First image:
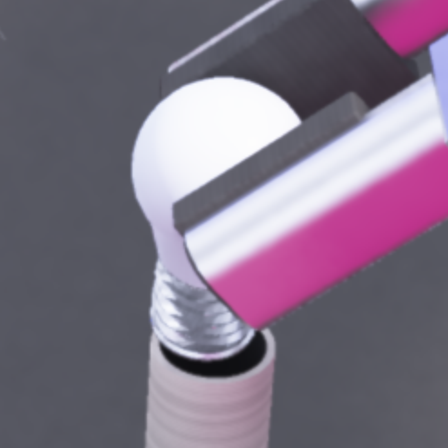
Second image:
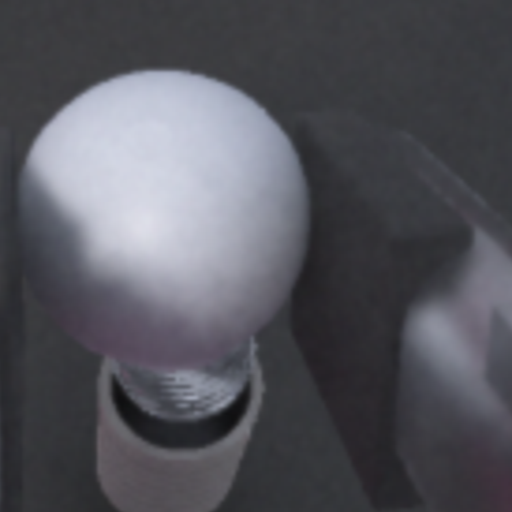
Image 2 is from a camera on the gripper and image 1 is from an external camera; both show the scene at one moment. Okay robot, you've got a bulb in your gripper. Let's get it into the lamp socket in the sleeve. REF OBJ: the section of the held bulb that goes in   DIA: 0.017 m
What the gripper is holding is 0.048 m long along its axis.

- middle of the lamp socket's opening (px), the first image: [213, 344]
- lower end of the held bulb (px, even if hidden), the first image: [202, 325]
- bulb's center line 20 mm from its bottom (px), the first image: [213, 236]
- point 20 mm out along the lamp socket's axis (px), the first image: [219, 245]
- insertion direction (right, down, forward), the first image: [0.01, 0.77, 0.63]
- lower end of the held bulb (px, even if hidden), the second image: [184, 357]
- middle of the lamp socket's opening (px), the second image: [181, 384]
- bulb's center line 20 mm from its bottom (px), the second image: [173, 286]
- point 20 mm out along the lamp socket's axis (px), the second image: [195, 311]
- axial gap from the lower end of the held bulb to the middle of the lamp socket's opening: 0.004 m
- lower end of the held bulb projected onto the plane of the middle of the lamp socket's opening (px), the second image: [182, 369]
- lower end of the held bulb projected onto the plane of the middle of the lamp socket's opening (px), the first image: [201, 343]

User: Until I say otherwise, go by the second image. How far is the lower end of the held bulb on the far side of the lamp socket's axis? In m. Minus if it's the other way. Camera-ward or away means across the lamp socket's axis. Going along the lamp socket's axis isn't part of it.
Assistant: 0.002

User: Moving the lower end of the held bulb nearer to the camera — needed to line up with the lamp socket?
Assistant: yes

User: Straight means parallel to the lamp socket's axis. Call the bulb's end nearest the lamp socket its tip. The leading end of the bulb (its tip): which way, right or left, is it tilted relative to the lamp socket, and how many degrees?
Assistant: Right, 7°

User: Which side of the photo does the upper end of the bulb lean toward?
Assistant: The left.

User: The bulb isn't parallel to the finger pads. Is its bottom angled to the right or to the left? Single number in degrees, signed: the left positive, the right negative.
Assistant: -8

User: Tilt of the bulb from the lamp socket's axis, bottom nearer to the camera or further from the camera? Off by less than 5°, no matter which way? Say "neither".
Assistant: neither

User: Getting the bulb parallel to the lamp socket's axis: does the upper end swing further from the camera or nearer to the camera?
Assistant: further
